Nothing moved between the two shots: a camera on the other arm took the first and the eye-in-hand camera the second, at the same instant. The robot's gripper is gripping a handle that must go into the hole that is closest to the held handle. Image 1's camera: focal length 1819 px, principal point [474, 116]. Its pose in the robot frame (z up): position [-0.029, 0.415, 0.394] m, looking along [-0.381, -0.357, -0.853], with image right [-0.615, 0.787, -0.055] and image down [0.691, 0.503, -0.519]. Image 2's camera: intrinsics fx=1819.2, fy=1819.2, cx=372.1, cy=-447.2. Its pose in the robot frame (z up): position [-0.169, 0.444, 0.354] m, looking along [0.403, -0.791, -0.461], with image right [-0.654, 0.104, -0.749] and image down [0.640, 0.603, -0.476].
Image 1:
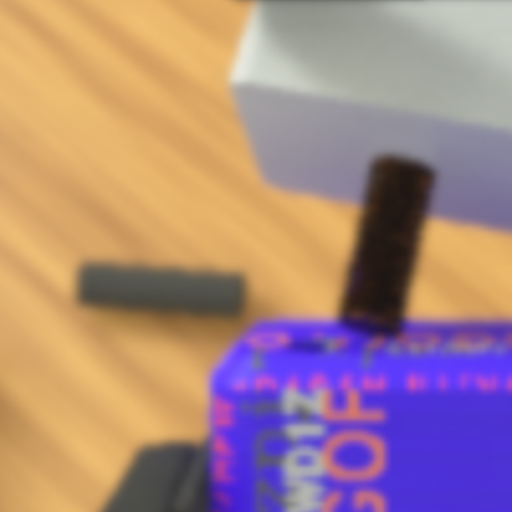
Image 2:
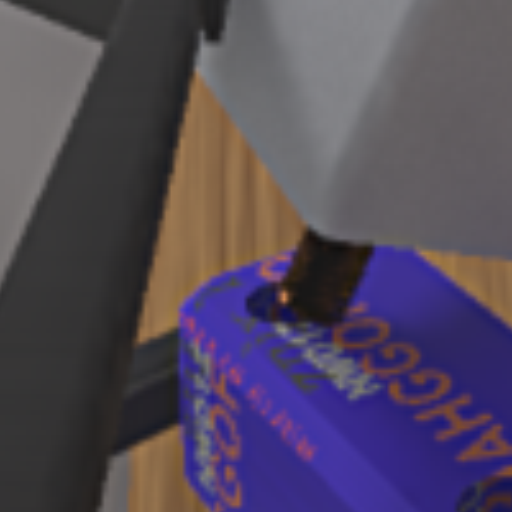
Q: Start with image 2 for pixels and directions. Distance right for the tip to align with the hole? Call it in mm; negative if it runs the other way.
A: -1.9

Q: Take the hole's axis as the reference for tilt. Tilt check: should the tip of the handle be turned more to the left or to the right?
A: right

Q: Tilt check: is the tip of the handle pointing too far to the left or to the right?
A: left

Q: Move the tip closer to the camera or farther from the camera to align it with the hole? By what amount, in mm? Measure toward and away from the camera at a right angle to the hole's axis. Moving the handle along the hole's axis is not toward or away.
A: farther, 2.8 mm

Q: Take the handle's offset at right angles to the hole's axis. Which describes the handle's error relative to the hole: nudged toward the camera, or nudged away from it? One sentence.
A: It's nudged toward the camera.

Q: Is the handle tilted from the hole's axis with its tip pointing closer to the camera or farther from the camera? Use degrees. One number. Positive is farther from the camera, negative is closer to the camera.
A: -1
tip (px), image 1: [368, 328]
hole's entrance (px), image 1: [326, 345]
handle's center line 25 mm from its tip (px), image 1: [431, 47]
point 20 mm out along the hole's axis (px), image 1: [325, 96]
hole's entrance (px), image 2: [287, 302]
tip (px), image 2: [310, 305]
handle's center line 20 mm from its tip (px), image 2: [410, 86]
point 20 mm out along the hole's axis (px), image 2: [280, 71]
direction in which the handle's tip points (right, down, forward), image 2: [-0.40, 0.91, 0.09]
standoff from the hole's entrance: 1.3 mm
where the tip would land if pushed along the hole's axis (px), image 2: [310, 320]
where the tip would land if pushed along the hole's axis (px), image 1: [368, 344]
